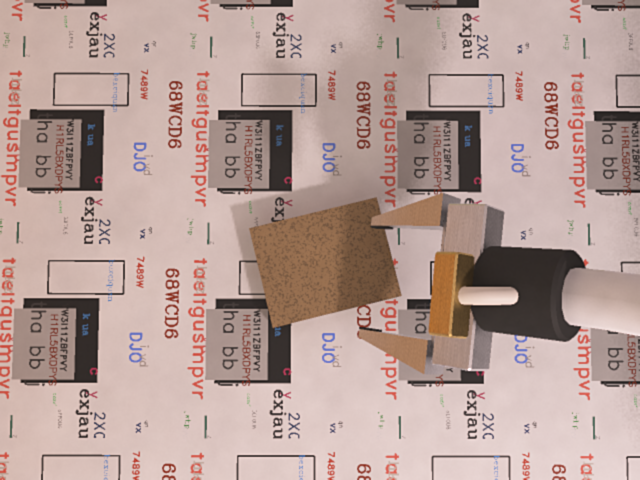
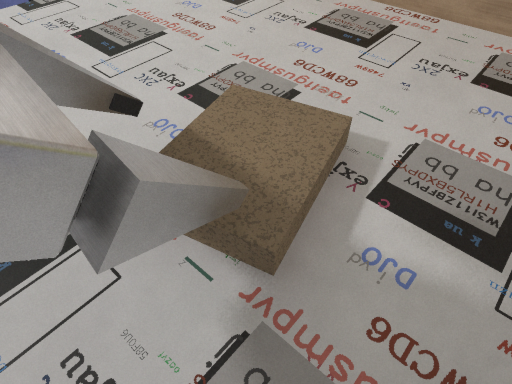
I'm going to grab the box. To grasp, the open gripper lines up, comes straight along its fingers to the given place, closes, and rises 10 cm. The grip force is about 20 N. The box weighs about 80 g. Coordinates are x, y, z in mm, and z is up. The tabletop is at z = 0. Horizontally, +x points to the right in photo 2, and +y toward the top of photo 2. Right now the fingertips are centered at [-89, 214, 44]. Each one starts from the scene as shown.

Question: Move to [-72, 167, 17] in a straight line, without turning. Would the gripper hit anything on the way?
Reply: Yes

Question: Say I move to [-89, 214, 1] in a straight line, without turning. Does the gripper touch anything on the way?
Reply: Yes

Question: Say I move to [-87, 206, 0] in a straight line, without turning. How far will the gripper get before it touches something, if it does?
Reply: About 18 mm
